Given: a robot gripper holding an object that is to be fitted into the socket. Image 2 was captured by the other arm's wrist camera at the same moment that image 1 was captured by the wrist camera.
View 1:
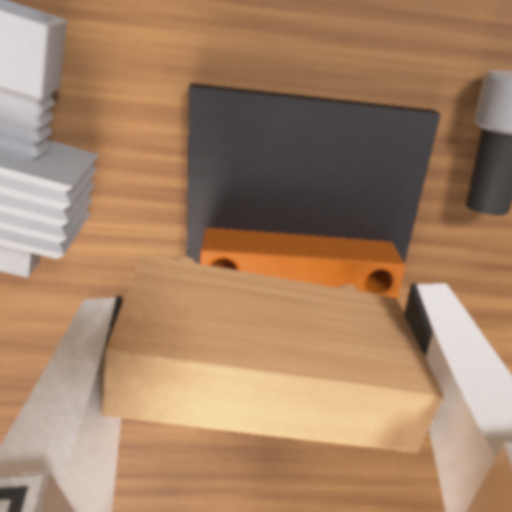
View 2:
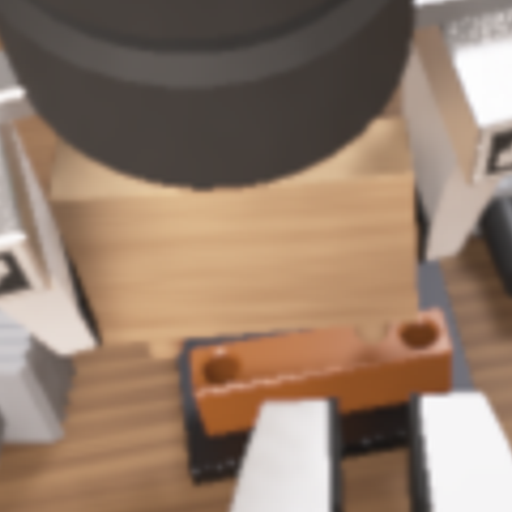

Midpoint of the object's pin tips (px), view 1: (266, 282)
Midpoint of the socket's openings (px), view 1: (303, 278)
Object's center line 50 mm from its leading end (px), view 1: (275, 397)
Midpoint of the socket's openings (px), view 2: (320, 349)
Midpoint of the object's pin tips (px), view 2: (269, 339)
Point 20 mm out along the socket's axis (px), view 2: (311, 291)
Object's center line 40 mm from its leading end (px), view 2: (242, 209)
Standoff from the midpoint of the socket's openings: 6 mm
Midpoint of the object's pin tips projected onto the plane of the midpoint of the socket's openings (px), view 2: (272, 354)
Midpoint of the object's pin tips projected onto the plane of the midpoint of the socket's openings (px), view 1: (265, 273)

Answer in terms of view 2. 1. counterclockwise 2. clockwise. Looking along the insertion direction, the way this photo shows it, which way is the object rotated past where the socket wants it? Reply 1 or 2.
2

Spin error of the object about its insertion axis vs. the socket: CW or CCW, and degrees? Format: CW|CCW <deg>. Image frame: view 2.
CW 7

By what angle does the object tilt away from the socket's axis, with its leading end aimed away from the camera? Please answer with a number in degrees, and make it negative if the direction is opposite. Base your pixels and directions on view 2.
0

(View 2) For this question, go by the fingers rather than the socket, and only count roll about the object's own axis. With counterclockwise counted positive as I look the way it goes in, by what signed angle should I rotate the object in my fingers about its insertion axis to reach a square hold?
13°

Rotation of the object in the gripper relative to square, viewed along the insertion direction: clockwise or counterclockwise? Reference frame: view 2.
Clockwise
